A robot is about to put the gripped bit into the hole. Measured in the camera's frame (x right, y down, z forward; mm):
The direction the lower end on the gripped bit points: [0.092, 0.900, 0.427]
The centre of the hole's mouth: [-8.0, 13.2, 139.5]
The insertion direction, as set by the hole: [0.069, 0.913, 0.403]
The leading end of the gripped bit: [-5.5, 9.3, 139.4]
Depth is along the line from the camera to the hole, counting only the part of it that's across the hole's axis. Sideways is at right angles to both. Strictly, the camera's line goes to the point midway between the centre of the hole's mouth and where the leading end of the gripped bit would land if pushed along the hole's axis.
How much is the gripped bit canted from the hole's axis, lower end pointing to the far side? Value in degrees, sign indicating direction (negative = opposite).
+1
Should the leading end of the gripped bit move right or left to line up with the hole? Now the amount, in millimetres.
left, 3.0 mm
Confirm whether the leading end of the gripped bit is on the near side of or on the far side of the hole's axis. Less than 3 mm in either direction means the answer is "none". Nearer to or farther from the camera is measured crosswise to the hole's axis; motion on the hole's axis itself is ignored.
none
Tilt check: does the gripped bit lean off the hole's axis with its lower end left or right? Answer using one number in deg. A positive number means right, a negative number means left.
+1
